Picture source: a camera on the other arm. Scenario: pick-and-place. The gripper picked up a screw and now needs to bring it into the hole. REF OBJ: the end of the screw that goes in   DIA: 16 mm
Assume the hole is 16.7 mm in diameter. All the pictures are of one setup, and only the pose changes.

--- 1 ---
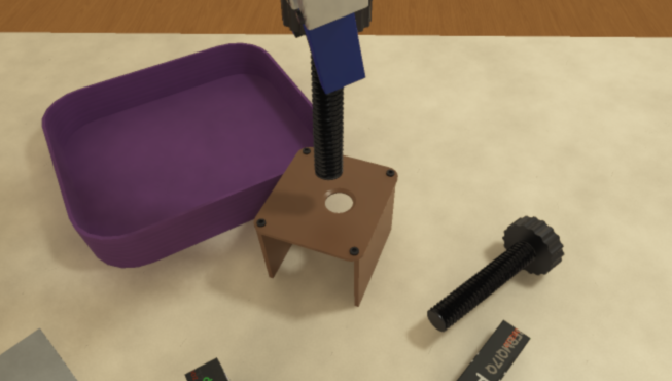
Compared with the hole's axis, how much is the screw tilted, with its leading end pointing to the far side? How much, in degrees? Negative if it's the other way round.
-8

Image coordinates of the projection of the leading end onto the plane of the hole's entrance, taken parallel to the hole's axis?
(330, 202)

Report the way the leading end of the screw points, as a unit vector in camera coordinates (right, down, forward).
[-0.02, 0.71, 0.70]

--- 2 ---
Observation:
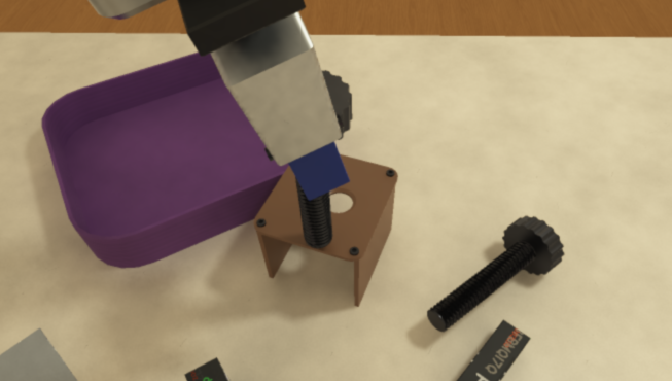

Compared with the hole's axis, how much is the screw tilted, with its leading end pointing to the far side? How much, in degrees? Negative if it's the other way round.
0

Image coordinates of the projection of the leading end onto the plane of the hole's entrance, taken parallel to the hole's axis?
(319, 242)

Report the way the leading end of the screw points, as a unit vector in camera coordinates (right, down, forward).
[0.01, 0.60, 0.80]

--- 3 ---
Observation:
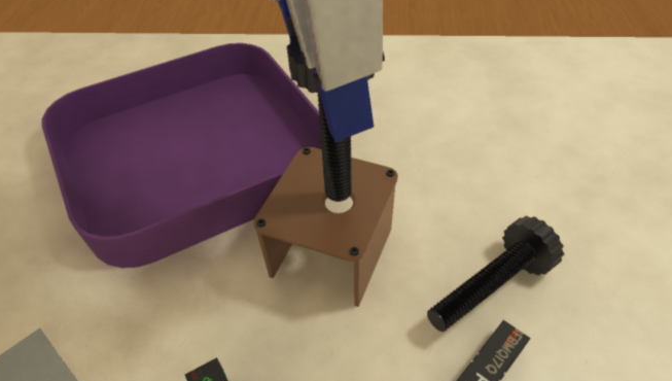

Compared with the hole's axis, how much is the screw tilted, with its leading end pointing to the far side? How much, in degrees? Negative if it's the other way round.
0

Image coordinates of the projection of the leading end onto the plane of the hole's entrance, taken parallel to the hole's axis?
(338, 200)

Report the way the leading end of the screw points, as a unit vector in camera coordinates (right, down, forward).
[0.01, 0.60, 0.80]

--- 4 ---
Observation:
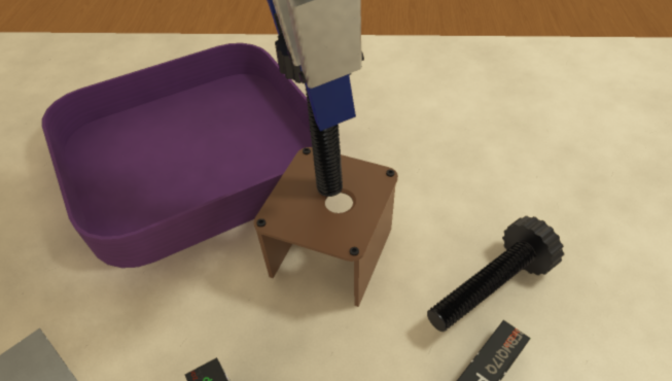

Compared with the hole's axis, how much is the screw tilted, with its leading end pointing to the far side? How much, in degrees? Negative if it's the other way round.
-4

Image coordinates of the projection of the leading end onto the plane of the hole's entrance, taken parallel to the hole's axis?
(329, 189)

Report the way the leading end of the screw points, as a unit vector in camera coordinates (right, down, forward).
[0.04, 0.66, 0.75]
